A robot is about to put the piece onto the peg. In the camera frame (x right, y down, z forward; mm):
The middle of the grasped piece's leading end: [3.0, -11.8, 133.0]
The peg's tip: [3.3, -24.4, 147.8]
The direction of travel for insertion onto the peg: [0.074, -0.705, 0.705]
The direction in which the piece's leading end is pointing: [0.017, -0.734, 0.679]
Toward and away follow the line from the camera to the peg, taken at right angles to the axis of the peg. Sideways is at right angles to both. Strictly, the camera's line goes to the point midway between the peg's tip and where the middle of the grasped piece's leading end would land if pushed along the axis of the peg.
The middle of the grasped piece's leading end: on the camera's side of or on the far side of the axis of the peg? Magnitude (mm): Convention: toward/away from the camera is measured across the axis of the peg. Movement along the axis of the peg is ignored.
Camera's side, 1.5 mm

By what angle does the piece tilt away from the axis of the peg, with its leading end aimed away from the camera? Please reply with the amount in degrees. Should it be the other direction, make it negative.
-2

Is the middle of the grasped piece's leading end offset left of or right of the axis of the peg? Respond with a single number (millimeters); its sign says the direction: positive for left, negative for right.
-1.0

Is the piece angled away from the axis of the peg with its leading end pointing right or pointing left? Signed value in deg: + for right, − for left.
-3
